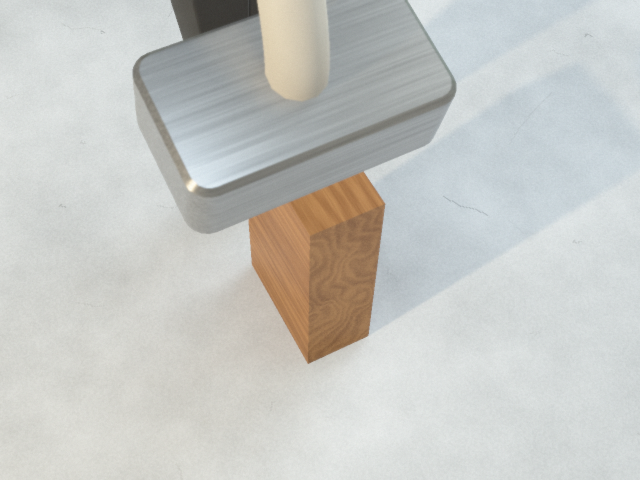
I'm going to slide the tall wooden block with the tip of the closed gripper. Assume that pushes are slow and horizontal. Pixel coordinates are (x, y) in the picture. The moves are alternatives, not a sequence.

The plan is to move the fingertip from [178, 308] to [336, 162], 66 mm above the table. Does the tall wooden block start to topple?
Yes

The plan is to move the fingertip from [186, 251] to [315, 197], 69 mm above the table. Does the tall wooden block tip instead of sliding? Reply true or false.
true
